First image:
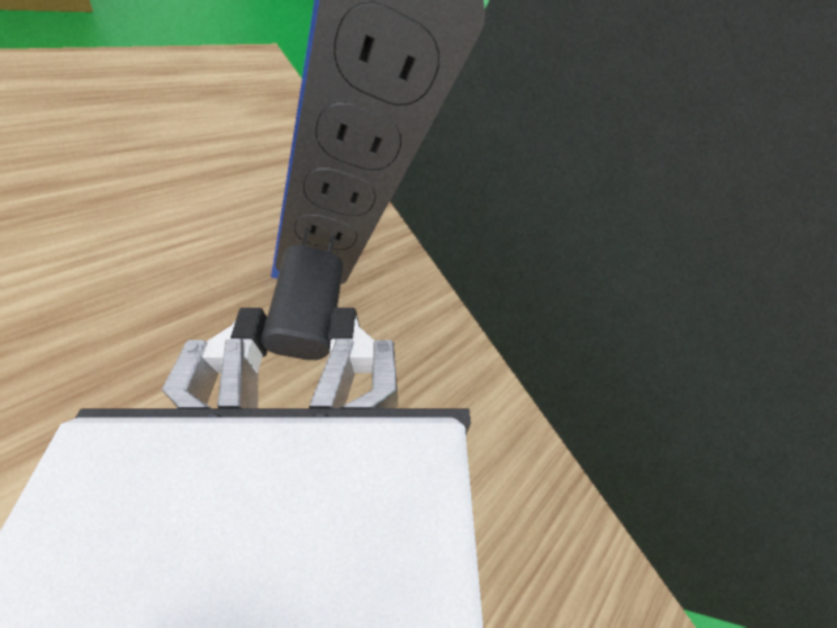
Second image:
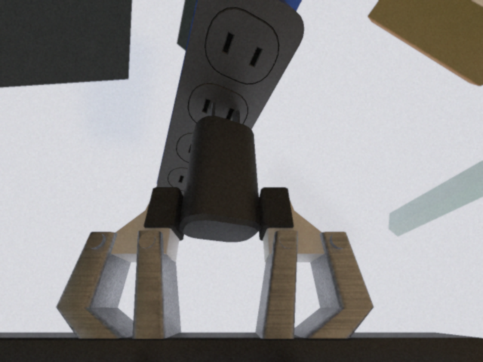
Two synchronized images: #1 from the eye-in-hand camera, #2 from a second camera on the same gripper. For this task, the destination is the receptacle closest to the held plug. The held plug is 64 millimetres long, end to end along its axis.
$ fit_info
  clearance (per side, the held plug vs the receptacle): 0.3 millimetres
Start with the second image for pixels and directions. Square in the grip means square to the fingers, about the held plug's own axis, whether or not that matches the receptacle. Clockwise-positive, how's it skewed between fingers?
+22°

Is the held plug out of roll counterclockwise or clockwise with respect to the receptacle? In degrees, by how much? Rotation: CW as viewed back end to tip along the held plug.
counterclockwise, 1°

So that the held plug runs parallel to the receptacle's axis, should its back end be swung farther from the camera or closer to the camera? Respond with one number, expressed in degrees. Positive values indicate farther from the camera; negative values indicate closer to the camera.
-9

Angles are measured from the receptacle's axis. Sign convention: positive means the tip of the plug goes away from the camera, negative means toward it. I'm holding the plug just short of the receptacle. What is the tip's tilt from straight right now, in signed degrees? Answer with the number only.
-9

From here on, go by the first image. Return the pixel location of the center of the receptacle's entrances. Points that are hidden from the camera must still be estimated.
[326, 233]

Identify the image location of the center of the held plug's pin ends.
[319, 235]

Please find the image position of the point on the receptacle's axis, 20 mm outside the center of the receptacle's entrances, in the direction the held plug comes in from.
[321, 267]

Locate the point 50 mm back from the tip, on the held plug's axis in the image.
[302, 318]

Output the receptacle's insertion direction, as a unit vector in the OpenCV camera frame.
[0.02, -0.91, 0.42]

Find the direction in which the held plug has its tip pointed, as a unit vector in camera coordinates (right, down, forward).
[0.01, -0.83, 0.56]

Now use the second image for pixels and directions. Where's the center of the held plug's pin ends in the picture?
[224, 110]

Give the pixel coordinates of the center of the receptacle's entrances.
[218, 110]

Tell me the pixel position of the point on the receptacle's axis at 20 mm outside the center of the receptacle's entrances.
[216, 133]

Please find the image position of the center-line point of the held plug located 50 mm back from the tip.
[221, 196]

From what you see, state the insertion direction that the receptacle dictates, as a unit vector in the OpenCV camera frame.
[-0.02, -0.75, 0.66]

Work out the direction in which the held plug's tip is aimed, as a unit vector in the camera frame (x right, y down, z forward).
[-0.01, -0.84, 0.54]

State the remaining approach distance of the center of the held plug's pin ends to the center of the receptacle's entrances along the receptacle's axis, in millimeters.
1 mm

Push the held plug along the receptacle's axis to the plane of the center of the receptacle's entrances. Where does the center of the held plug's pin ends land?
[224, 109]

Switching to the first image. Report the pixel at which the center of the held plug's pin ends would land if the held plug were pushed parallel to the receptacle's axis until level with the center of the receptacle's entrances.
[319, 234]
